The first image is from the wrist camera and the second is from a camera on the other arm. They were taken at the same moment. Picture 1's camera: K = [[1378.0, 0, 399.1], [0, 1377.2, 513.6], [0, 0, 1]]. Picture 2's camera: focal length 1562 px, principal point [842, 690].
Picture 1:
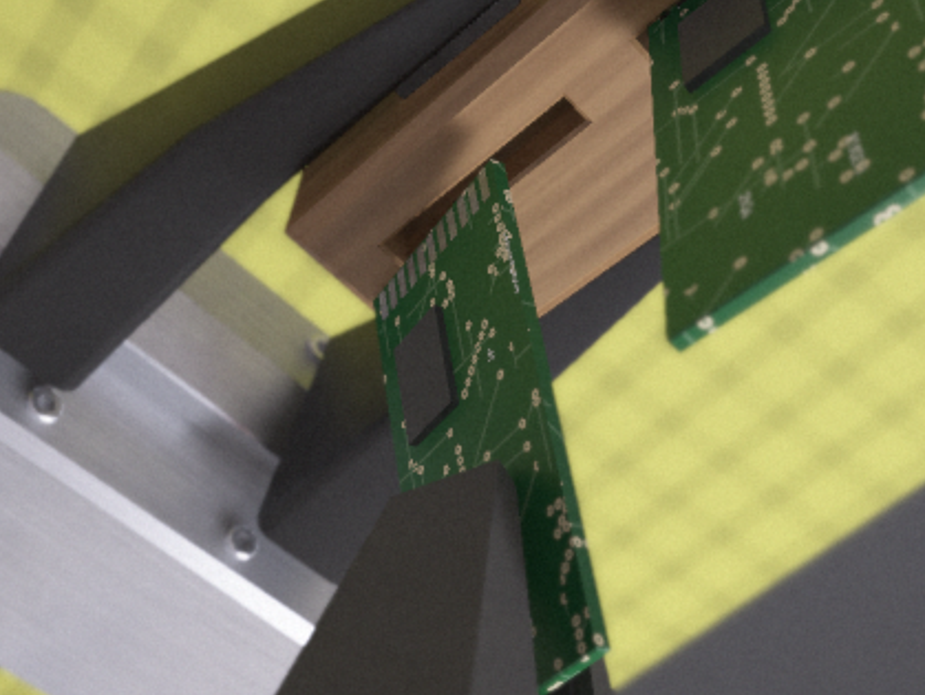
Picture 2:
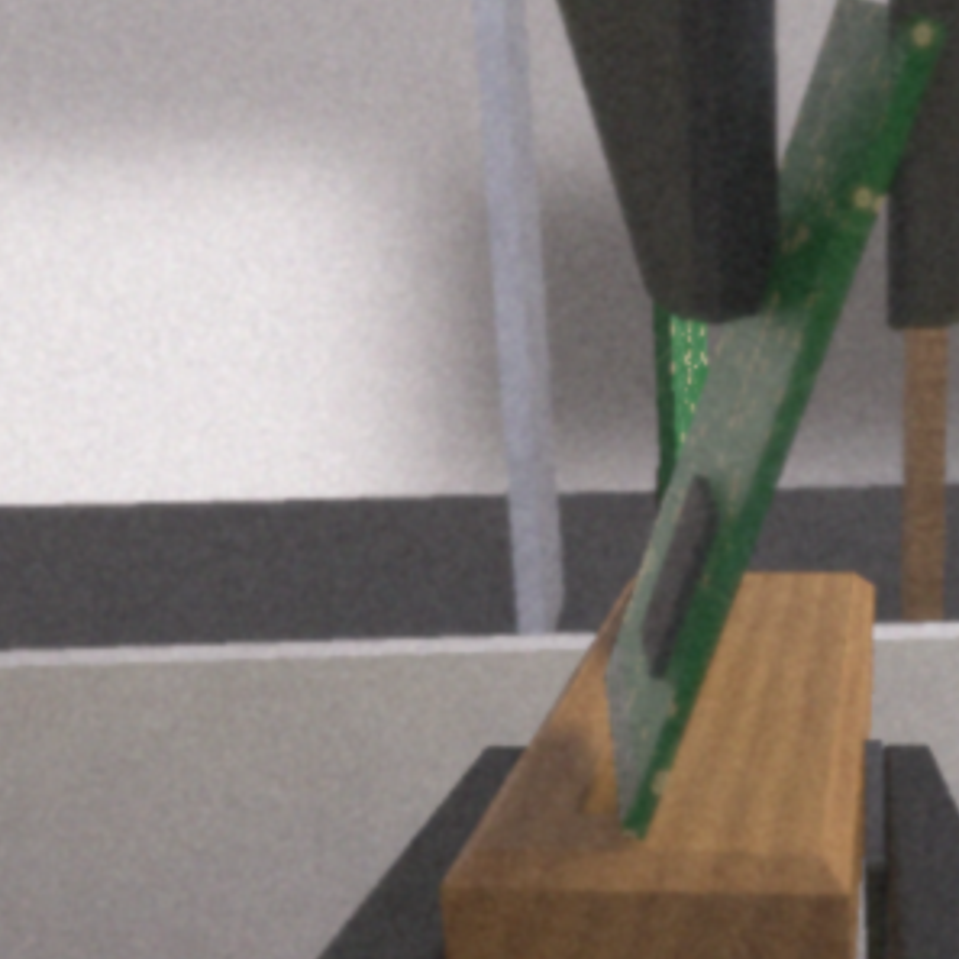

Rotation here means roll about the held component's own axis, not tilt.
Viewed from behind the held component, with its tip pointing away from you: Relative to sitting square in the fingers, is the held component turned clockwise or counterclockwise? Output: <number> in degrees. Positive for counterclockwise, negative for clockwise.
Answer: +31
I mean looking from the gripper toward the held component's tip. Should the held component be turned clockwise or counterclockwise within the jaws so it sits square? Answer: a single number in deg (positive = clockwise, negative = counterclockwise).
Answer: +31
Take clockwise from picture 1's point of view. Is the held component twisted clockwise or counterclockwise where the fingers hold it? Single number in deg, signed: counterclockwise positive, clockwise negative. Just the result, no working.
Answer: +31
